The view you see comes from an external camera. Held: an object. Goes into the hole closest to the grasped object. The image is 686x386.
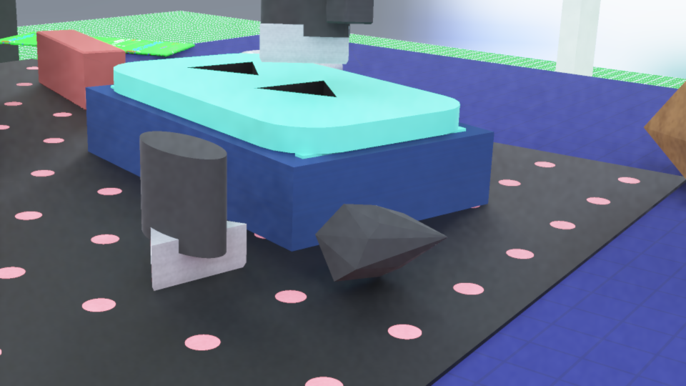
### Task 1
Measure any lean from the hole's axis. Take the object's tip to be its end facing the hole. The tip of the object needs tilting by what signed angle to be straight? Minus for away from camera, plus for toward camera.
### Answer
-6°
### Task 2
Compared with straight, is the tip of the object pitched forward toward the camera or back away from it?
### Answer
The tip is pitched forward toward the camera.
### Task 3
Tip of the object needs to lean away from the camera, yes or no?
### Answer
Yes
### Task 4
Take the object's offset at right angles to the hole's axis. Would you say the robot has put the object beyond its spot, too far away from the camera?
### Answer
No
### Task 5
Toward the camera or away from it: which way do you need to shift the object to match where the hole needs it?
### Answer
Away
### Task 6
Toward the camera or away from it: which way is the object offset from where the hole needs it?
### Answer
Toward
